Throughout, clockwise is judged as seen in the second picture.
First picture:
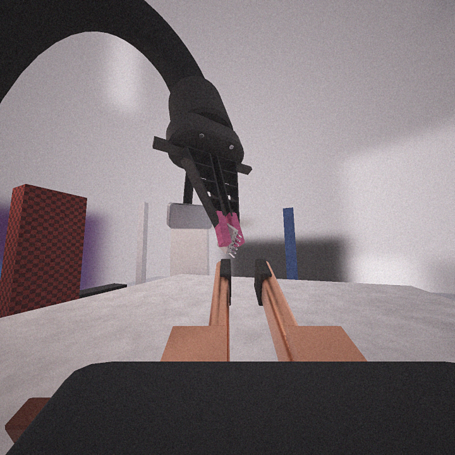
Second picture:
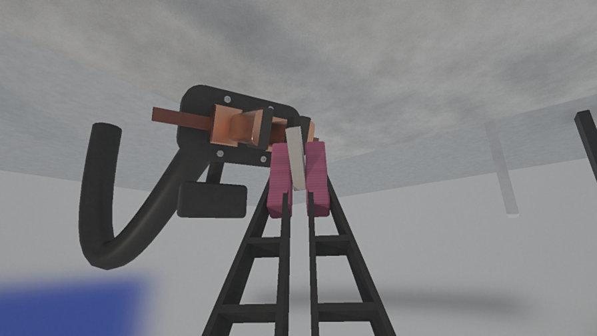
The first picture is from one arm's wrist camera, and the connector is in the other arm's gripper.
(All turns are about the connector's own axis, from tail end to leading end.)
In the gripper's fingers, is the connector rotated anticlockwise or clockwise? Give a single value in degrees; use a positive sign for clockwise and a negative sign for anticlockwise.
-5

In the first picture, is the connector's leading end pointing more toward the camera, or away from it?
Toward

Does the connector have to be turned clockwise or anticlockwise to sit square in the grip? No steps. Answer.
Clockwise
